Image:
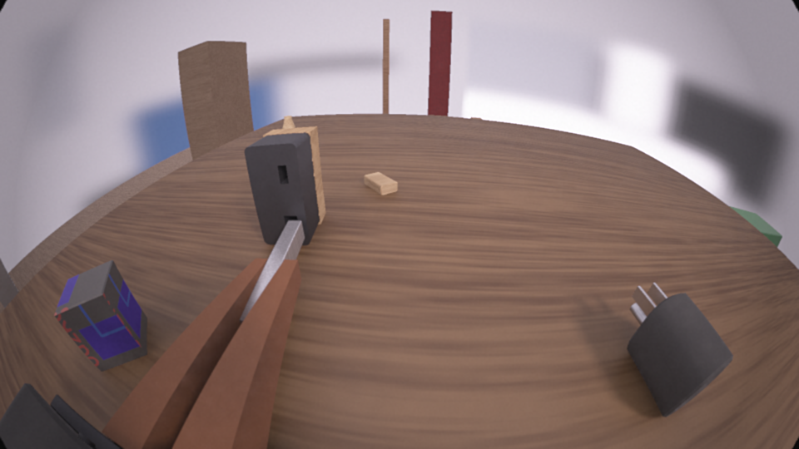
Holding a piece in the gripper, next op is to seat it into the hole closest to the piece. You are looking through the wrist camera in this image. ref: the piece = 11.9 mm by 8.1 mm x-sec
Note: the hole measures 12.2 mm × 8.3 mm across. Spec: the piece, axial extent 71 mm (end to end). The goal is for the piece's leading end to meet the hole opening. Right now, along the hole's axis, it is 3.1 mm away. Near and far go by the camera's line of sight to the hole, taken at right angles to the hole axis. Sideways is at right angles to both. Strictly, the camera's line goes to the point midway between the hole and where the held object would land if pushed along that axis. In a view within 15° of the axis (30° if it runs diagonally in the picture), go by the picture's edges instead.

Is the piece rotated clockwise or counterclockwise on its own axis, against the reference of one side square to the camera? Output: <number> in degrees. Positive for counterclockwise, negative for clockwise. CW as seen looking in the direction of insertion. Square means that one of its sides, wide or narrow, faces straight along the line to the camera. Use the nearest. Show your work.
Across its tip, its midline runs from [289, 229] to [303, 229]
Square to the camera, that would run from [290, 226] to [302, 232]
So it's rolled about 32° counterclockwise
Final answer: 32
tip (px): [296, 229]
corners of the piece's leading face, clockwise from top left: [288, 220], [301, 220], [304, 238], [291, 238]
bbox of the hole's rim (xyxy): [283, 215, 300, 234]
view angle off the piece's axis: 38 degrees
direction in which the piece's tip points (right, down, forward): [-0.03, -0.53, 0.84]
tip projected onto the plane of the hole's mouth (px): [298, 227]
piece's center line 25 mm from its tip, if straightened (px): [282, 256]
